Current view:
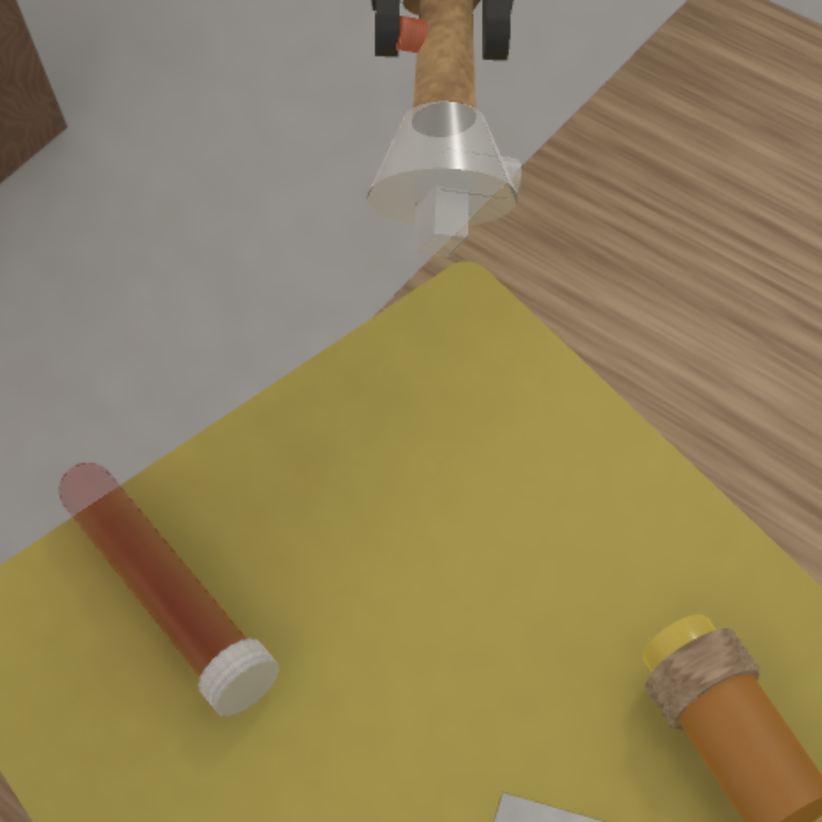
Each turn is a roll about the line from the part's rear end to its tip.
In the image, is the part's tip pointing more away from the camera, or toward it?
toward

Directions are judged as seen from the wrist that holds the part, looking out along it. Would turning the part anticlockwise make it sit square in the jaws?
no
